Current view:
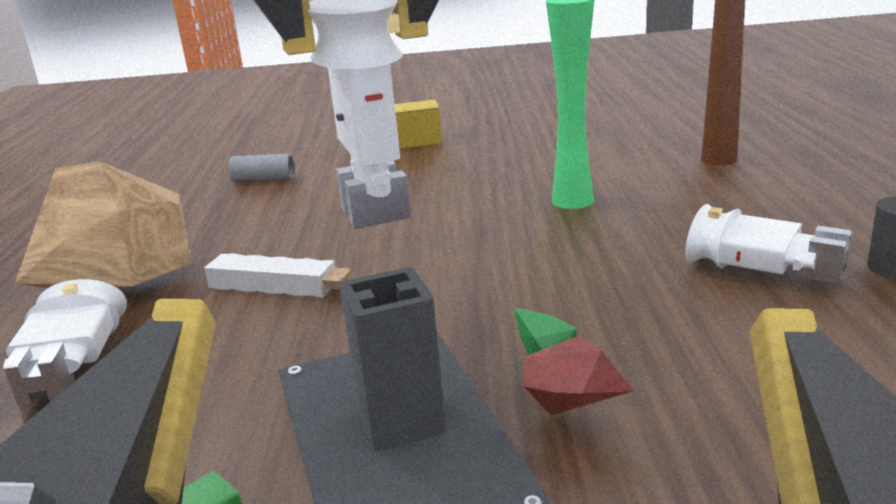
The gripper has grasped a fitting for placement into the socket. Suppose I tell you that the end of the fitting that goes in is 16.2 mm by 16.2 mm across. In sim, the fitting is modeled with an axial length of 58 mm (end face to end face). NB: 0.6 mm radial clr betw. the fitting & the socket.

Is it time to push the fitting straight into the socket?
Yes. It's lined up and straight, so slide it straight in.
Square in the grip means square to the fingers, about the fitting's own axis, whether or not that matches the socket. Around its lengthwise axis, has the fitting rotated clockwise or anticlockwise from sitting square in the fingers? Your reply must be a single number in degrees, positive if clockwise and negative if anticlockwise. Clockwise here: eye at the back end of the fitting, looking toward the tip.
0.0
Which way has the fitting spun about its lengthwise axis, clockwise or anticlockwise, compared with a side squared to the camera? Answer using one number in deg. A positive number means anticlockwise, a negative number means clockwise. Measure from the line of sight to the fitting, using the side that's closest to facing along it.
11.4
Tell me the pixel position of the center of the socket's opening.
(385, 290)
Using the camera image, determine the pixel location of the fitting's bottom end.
(375, 214)
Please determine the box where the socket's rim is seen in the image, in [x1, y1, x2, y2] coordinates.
[352, 273, 419, 308]
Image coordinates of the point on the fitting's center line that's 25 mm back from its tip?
(365, 128)
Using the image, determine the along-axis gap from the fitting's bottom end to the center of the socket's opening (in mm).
24.3 mm
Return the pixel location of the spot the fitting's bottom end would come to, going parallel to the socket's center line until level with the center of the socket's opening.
(385, 290)
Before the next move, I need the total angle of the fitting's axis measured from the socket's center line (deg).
0.0°
